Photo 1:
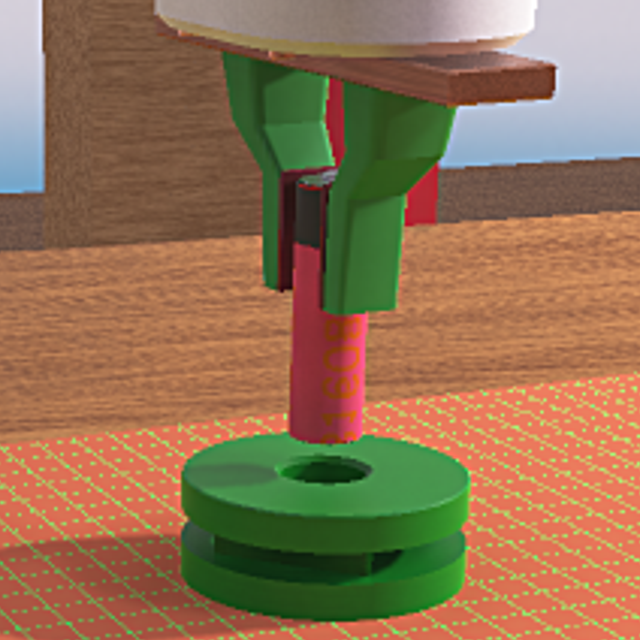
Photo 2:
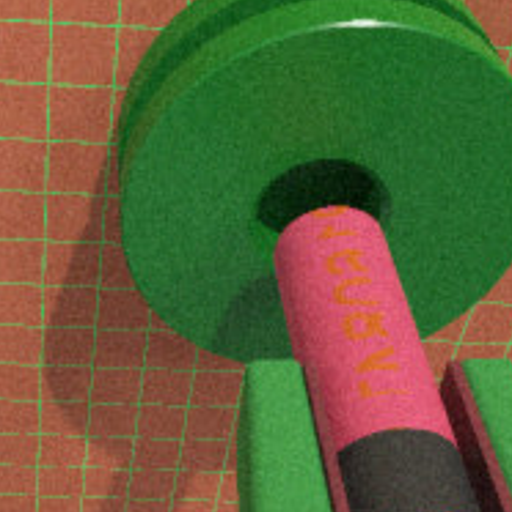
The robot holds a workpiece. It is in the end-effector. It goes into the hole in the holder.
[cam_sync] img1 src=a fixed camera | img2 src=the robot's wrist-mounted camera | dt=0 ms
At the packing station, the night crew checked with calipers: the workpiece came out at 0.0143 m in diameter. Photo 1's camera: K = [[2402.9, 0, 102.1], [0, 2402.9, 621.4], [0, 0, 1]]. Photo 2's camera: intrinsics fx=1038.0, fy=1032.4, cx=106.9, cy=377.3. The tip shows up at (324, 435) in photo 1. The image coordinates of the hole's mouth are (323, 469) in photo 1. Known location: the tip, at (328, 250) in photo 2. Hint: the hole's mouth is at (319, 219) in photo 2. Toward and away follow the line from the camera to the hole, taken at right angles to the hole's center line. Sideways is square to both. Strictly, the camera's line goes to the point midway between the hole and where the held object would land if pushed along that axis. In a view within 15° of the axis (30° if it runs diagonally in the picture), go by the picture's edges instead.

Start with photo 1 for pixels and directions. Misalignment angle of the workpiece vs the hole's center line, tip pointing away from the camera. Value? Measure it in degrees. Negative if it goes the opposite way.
0
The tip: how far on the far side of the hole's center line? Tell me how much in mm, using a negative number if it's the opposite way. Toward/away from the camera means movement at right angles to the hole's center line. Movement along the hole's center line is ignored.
0.0
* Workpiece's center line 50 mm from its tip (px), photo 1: (334, 179)
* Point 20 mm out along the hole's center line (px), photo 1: (327, 370)
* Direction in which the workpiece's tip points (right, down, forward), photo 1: [0.00, 0.93, 0.36]
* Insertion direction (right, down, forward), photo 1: [0.00, 0.93, 0.36]
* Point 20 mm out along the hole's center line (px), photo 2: (346, 315)
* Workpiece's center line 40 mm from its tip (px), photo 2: (394, 486)
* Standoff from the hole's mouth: 6.9 mm
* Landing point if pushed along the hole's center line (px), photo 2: (319, 219)
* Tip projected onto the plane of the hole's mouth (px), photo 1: (323, 469)
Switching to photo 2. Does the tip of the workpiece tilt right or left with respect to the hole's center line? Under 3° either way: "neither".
neither
